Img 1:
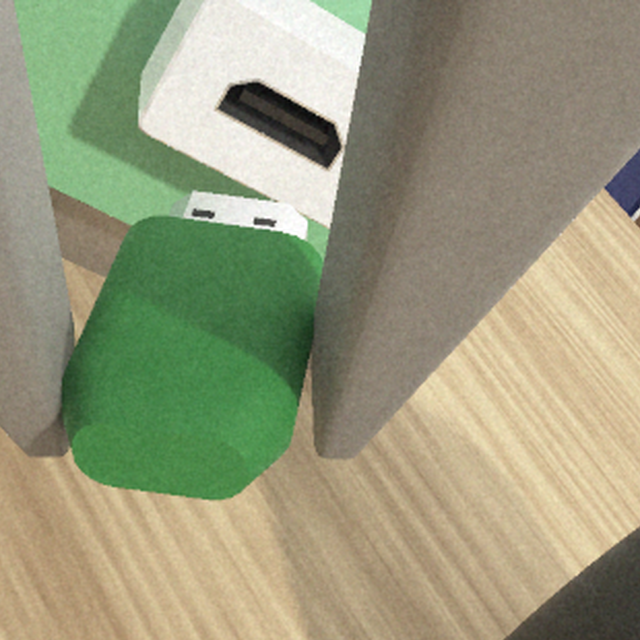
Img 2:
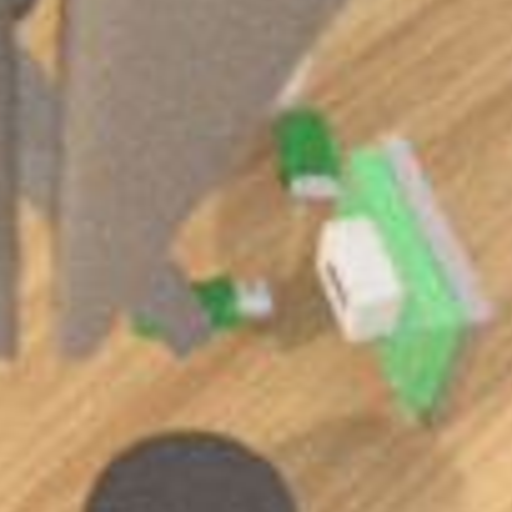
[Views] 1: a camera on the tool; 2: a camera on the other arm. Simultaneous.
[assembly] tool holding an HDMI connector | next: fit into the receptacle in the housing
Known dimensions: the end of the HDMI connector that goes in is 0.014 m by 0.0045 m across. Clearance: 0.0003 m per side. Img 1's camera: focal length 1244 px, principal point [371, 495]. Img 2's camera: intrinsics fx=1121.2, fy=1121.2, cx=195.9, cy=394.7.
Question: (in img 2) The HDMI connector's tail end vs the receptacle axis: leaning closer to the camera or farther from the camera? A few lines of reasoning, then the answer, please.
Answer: If it were straight, the HDMI connector would be seen about 77° from end-on
It's seen about 88° from end-on
Its tail end leans 88 - 77 = 11° farther from the camera, so its tip points closer to the camera
Final answer: Farther

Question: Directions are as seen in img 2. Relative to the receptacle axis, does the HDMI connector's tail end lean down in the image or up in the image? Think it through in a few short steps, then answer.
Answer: Tip at [268, 295]
30 mm back along its center line: [161, 312]
If it were straight, that would be at [163, 318]
The difference has a component of 7.1 px up in the image
At about 3.64 px/mm, that's 7.1 / 3.64 = 2.0 mm
Its tail end leans asin(2.0 / 30) = 4° that way, so its tip points down in the image
Final answer: Up

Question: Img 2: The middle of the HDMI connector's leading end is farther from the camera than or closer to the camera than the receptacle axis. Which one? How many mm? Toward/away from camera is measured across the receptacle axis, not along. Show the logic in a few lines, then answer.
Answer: Img 2: tip at [268, 295], receptacle at [336, 283]
Img 1: tip at [240, 215], receptacle at [285, 121]
Let g be the gap along the axis, d the offset away from img 2's camera, and s the offset downward in img 2
s ≈ -1.0 mm
In img 2 it looks 19.0 mm out along the axis: 0.96 g + 0.29 d = 19.0
In img 1 it looks -5.7 mm across the axis (right is positive): -0.95 d + 0.33 s = -5.7
Solving: g = 18.1 mm, d = 5.7 mm
Final answer: Farther, 5.7 mm

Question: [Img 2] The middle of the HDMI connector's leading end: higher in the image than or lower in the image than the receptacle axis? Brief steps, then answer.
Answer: Tip at [268, 295], receptacle at [336, 283]
Gap along the axis ≈ 18.2 mm
Pushed straight in, it lands at [330, 281]
Its miss has a component of 3.8 px up in the image
Scale that way ≈ 3.62 px/mm
Offset = 3.8 / 3.62 = 1.0 mm
Final answer: Higher

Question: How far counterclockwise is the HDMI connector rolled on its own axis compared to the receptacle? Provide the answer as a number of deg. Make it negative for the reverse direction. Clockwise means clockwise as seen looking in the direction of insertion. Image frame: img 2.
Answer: 28

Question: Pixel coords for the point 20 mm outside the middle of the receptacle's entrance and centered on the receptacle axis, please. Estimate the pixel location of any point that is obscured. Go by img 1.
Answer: [295, 210]

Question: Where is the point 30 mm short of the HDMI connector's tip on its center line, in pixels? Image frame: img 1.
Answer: [181, 398]

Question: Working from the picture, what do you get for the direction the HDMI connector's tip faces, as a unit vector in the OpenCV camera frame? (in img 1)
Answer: [0.09, -0.68, 0.72]

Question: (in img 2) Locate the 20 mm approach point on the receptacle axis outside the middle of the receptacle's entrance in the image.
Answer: [267, 299]

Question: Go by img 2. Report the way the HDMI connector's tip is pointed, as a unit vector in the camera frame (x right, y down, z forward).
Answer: [0.99, -0.15, -0.04]

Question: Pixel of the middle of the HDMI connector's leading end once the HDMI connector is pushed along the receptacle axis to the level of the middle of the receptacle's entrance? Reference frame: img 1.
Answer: [236, 133]

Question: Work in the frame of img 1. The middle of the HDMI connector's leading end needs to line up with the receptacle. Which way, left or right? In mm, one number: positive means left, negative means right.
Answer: -5.6

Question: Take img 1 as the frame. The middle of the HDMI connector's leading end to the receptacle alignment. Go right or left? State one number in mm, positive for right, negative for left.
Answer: 5.6
